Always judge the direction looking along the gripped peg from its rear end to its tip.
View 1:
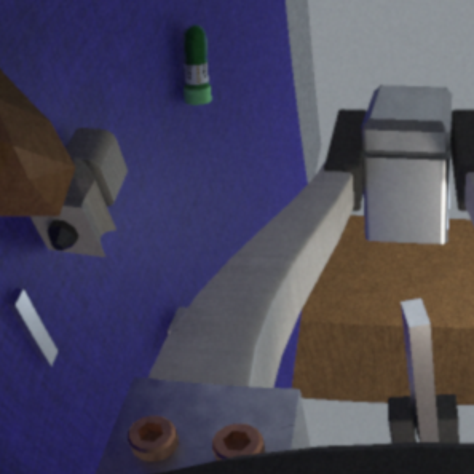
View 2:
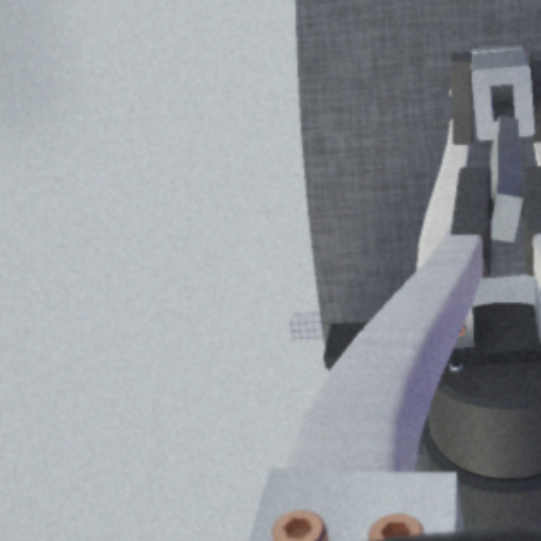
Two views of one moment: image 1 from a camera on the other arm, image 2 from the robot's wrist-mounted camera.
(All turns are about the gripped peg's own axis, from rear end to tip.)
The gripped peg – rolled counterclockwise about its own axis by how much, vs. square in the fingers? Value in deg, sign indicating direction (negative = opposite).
-12
